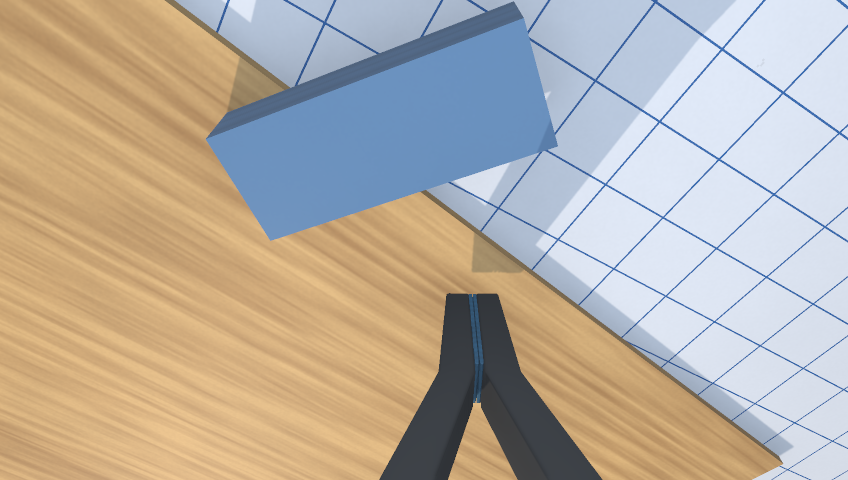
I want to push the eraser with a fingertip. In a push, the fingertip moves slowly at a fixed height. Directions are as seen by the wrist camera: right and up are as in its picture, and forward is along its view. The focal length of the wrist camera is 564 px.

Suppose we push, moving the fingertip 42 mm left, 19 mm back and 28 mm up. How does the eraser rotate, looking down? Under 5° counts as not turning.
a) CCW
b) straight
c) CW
c

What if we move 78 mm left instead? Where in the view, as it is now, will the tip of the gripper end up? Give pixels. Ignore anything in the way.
(116, 313)

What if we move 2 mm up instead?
(471, 304)

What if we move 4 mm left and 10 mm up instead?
(453, 266)
